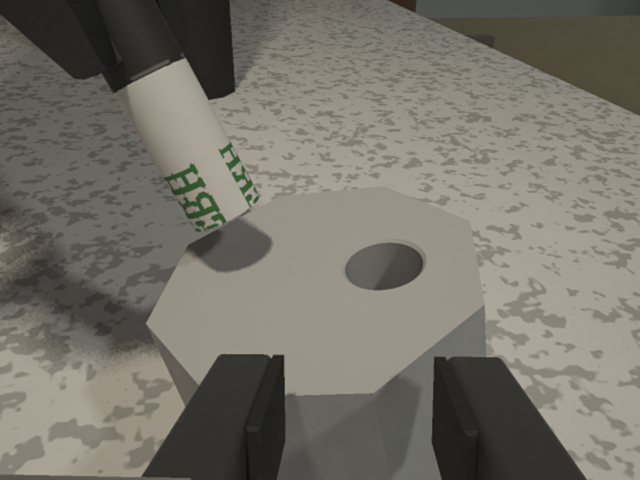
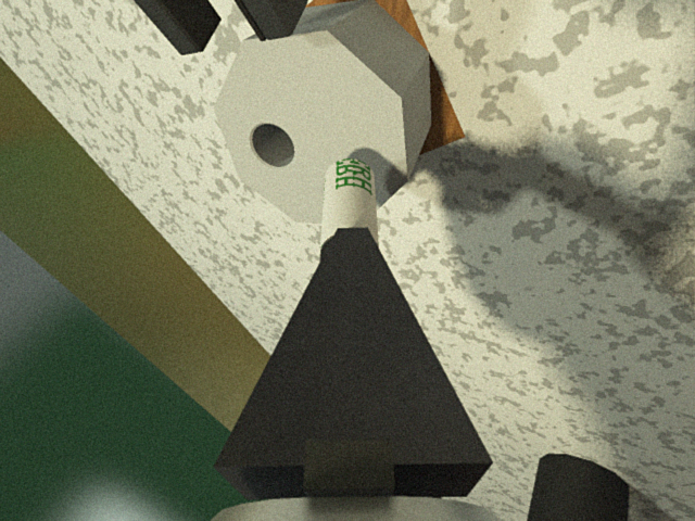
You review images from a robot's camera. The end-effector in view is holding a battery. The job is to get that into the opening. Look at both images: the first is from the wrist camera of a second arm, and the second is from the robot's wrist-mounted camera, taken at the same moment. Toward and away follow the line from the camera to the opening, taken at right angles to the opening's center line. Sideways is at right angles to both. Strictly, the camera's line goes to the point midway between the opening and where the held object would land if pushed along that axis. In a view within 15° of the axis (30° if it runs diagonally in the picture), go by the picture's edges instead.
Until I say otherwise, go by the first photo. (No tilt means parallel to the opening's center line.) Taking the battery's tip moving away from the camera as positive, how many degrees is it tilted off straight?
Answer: -14°

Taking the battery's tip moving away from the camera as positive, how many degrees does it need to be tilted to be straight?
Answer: 14°

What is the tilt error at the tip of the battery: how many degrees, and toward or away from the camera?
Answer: 14° toward the camera

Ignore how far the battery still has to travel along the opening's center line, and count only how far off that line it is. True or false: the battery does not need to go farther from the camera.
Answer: True

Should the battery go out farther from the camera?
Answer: No

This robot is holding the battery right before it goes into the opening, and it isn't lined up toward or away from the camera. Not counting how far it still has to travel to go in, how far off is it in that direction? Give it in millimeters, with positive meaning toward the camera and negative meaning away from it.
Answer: -16.2 mm

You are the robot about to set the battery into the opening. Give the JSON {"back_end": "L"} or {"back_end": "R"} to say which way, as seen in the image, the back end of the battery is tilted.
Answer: {"back_end": "L"}

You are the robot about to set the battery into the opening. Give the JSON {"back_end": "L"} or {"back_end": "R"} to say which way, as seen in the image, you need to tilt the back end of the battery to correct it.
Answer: {"back_end": "R"}

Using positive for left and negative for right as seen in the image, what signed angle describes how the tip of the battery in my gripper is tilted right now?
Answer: -14°

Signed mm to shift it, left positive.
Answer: -34.6 mm

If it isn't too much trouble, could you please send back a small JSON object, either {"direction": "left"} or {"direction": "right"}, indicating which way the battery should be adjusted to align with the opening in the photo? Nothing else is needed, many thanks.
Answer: {"direction": "right"}
